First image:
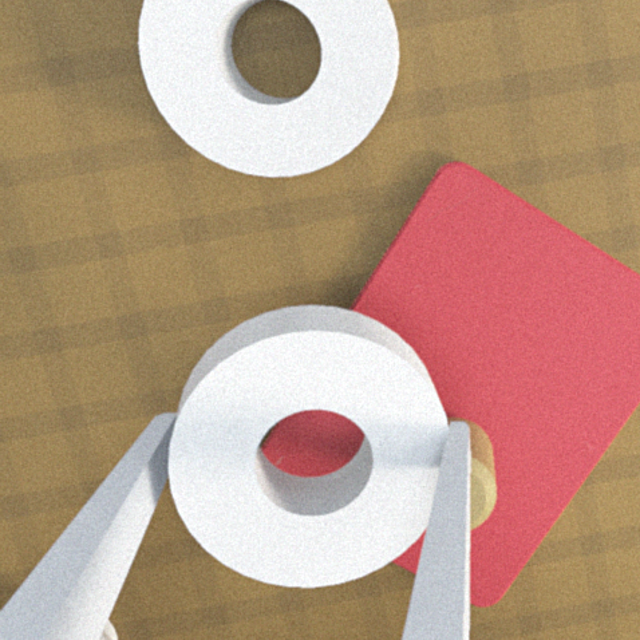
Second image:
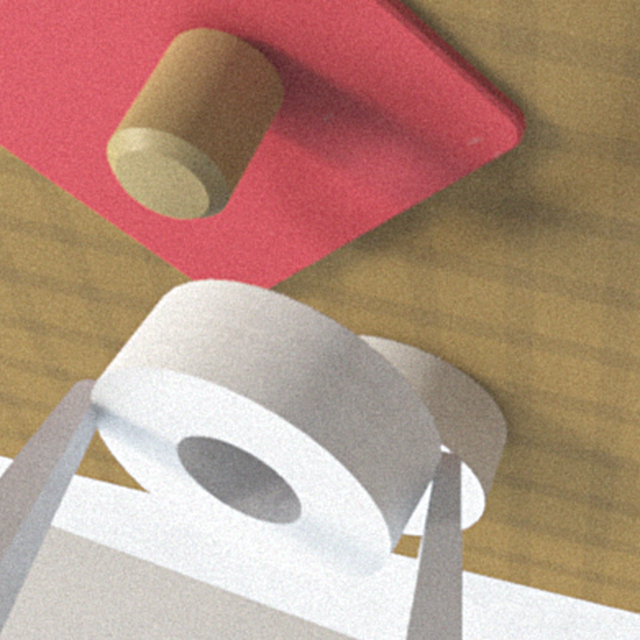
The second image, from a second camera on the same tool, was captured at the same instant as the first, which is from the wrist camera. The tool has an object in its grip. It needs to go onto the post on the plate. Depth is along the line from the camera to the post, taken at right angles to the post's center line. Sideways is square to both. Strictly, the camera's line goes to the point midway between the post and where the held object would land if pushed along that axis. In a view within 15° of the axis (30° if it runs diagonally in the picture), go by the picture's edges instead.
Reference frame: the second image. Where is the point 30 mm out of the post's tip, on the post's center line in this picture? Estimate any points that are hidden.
[54, 368]
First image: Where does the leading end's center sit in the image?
[311, 428]
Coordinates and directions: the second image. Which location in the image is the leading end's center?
[298, 393]
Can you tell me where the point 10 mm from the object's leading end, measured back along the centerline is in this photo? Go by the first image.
[313, 450]
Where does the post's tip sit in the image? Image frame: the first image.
[452, 498]
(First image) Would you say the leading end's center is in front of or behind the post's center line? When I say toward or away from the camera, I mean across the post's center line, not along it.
in front
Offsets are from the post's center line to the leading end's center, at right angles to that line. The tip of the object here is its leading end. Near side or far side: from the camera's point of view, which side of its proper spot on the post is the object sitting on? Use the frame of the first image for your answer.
Near side
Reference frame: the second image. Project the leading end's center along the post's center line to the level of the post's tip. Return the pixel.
[328, 324]
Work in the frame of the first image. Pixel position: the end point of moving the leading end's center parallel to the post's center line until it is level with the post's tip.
[319, 403]
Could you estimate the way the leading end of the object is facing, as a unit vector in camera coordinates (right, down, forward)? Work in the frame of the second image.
[0.38, -0.71, 0.59]
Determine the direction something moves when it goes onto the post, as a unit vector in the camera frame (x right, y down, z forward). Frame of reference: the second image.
[0.24, -0.77, 0.59]
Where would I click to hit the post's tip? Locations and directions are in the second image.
[162, 185]
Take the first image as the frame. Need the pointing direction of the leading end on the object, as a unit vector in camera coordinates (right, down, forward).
[-0.24, -0.29, 0.93]
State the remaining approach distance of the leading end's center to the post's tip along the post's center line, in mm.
12.1 mm
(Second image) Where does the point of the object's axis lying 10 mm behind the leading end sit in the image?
[260, 449]
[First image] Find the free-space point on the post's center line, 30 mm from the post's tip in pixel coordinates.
[452, 576]
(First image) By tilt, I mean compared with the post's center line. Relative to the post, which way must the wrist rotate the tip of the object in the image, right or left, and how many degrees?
Right, 8 degrees
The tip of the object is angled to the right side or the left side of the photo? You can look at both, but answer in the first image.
It is angled to the left side.
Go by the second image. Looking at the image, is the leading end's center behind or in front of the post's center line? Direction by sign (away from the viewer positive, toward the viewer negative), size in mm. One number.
12.8
